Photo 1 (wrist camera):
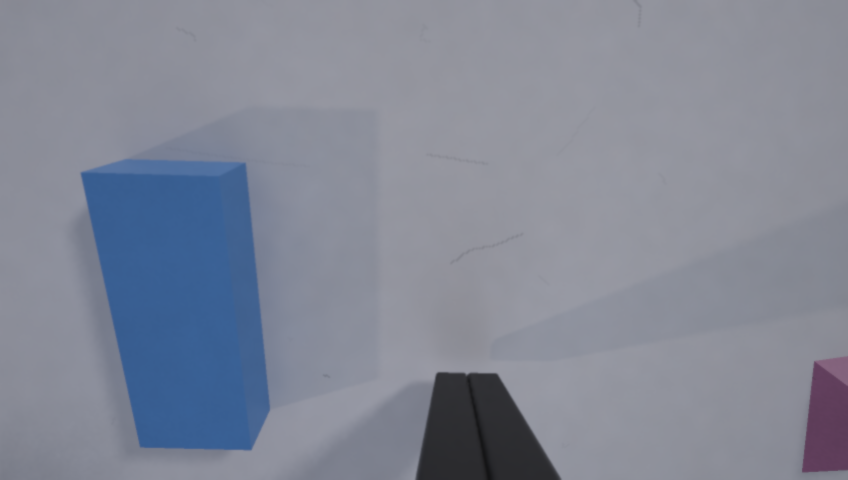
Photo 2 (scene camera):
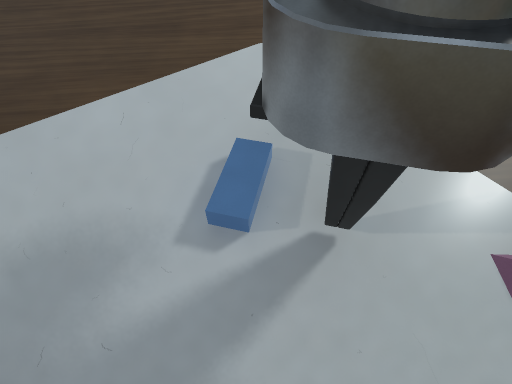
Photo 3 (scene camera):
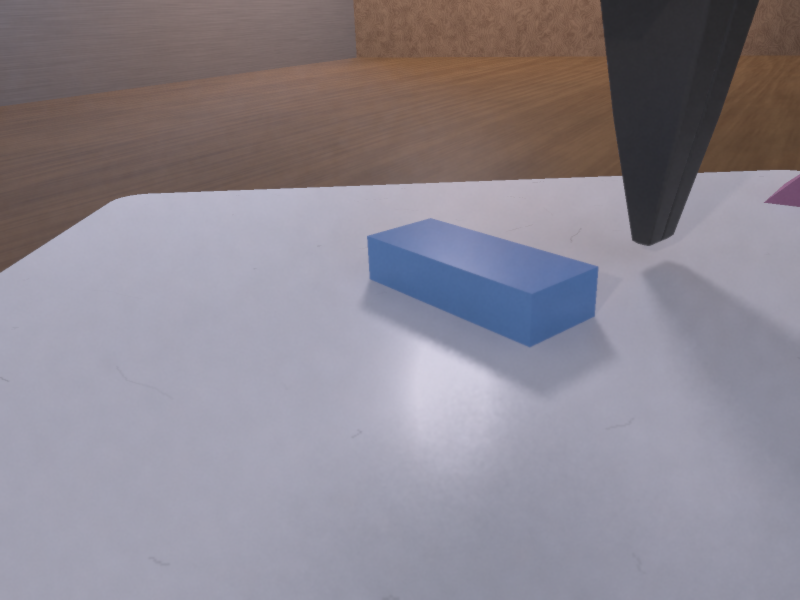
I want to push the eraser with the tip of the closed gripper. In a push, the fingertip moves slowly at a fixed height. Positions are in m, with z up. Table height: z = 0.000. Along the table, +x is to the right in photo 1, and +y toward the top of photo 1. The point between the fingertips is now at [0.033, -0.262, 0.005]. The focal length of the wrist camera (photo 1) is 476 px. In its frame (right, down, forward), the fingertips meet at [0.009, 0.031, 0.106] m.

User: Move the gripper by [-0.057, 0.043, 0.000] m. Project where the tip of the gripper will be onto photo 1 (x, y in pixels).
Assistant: [175, 190]

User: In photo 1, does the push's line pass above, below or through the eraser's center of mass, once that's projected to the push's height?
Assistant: Above it

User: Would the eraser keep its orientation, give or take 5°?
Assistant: No.
